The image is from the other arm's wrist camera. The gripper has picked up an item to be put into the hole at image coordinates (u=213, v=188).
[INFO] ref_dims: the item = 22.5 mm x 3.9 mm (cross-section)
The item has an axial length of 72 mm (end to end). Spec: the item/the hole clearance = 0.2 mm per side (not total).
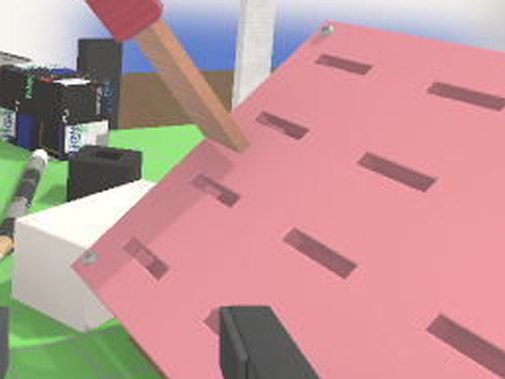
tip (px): [226, 140]
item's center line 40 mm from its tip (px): [153, 38]
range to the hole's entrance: 22.7 cm
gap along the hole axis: 1 mm
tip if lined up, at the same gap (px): [211, 185]
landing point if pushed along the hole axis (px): [228, 144]
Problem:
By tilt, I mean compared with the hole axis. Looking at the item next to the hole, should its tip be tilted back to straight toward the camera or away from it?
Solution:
Its tip should be tilted back away from the camera.
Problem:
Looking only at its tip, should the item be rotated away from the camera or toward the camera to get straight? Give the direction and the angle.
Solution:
Away from the camera, 3°
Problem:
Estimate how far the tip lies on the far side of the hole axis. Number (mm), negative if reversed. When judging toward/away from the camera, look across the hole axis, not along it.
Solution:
14
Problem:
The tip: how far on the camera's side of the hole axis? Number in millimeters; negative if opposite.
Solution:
-14
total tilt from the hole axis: 3 deg
